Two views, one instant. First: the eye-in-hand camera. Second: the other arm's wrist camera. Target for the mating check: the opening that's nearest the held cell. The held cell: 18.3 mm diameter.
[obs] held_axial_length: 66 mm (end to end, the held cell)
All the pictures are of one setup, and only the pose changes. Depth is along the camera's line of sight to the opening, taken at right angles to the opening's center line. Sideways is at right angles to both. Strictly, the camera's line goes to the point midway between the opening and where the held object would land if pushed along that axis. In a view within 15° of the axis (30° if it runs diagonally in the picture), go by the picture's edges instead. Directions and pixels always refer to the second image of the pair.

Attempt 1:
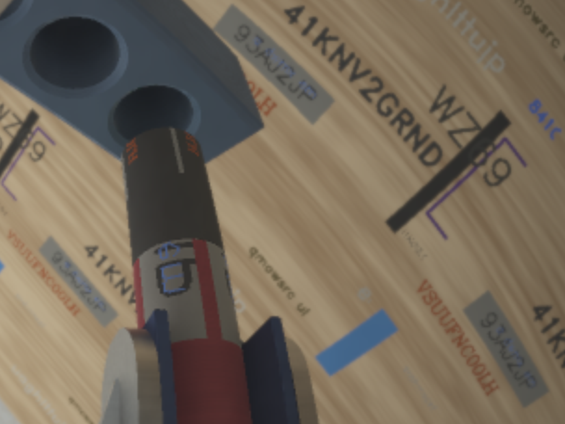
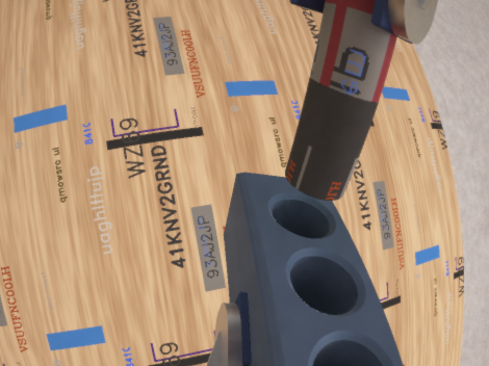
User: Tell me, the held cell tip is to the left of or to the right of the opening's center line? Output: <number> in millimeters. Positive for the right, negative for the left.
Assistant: 0.0

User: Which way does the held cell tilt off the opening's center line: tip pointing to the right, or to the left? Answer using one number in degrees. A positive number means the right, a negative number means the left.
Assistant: 0
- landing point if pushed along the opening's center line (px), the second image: (302, 213)

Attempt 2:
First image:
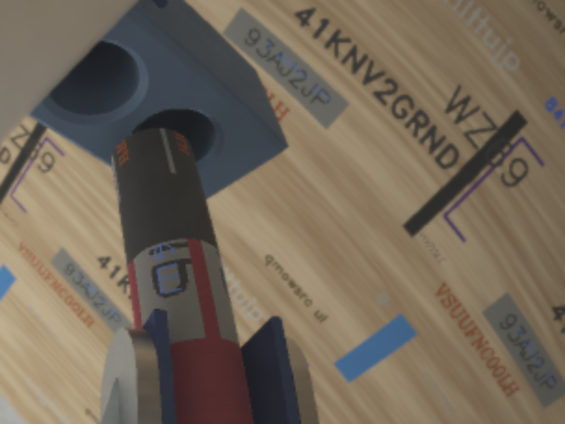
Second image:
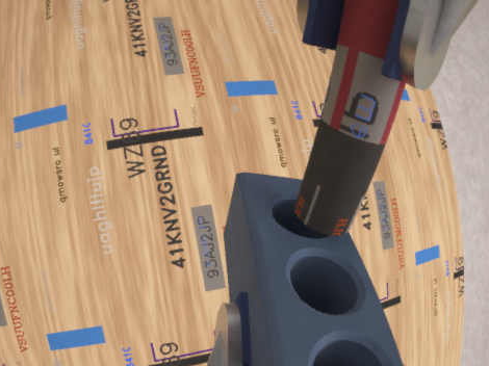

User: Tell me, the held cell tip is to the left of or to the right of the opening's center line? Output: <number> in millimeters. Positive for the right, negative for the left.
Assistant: +5.9

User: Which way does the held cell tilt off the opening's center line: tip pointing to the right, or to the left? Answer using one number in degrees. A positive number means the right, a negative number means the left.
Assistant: +1
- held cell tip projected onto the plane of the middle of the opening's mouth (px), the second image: (319, 222)

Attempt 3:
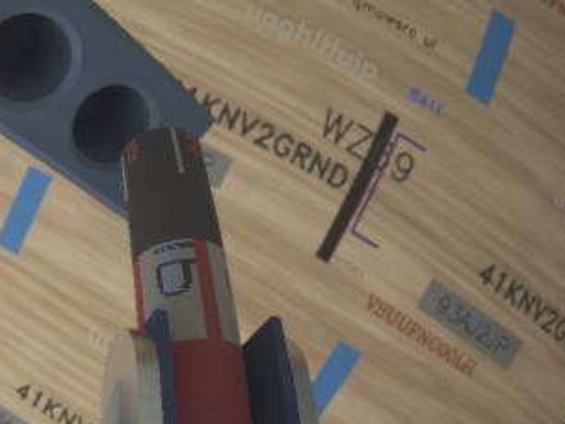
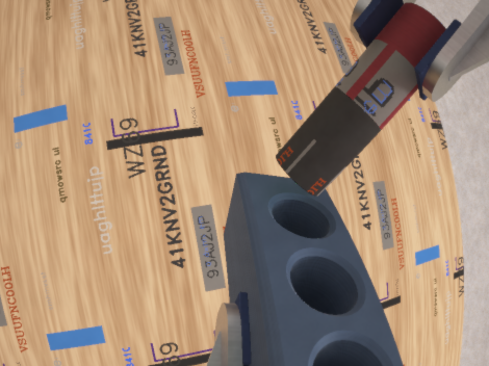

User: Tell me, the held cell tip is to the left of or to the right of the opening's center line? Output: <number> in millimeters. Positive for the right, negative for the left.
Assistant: -5.7

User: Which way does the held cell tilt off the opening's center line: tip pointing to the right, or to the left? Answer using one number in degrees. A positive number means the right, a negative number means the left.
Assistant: -24
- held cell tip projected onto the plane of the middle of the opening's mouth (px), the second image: (290, 196)
